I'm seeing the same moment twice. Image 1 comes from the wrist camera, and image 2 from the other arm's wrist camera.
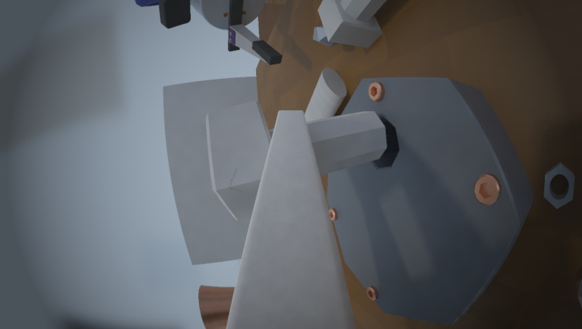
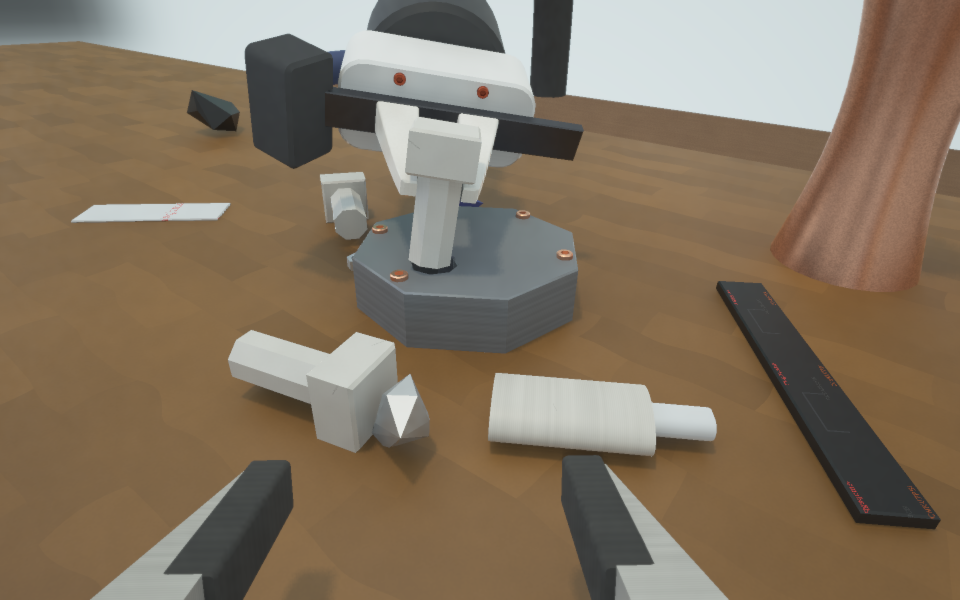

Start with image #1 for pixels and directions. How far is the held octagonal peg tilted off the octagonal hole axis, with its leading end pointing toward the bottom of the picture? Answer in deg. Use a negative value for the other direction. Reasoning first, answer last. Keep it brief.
Leading end at [371, 134]
30 mm back along its center line: [285, 154]
If it were straight, that would be at [285, 141]
The difference has a component of 13.2 px toward the bottom of the picture
At about 3.52 px/mm, that's 13.2 / 3.52 = 3.8 mm
Its rear end leans asin(3.8 / 30) = 7° that way, so its leading end points toward the top of the picture
So: -7

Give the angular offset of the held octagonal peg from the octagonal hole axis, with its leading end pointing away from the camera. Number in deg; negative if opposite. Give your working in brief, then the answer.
If it were straight, the held octagonal peg would be seen about 51° from end-on
It's seen about 56° from end-on
Its rear end leans 56 - 51 = 5° further from the camera, so its leading end points nearer to the camera
So: -5

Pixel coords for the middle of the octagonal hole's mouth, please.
[379, 143]

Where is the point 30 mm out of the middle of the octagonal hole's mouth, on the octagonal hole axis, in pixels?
[296, 151]

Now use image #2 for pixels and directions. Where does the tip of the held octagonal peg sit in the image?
[429, 259]

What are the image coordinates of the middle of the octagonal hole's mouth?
[434, 263]

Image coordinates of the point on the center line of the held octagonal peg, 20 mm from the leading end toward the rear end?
[436, 209]

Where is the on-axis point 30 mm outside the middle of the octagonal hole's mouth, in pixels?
[432, 188]

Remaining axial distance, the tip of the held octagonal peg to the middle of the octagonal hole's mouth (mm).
3.0 mm

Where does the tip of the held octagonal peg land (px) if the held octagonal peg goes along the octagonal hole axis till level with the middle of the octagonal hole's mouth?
[430, 266]

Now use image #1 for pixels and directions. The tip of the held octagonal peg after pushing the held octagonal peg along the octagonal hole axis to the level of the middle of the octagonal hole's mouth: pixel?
[378, 134]
